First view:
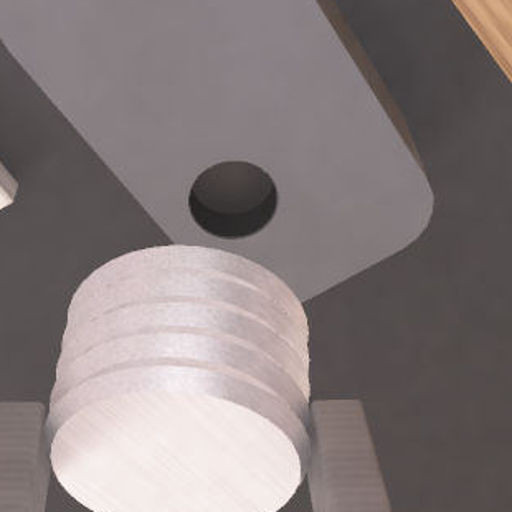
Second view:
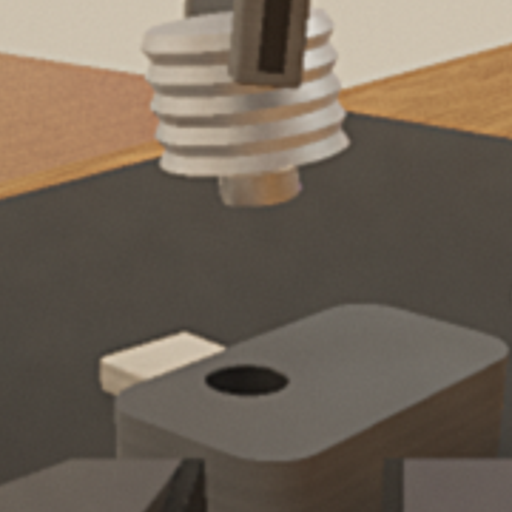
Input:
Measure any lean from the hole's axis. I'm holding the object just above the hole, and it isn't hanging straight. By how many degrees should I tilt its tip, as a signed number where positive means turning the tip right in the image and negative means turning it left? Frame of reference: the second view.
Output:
-9.0°

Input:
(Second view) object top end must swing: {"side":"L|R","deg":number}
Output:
{"side":"R","deg":9.0}

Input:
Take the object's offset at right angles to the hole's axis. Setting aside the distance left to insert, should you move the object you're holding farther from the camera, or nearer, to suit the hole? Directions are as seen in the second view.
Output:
Nearer

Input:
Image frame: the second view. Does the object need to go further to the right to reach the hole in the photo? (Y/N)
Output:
N

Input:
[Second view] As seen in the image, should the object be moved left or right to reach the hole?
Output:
Left
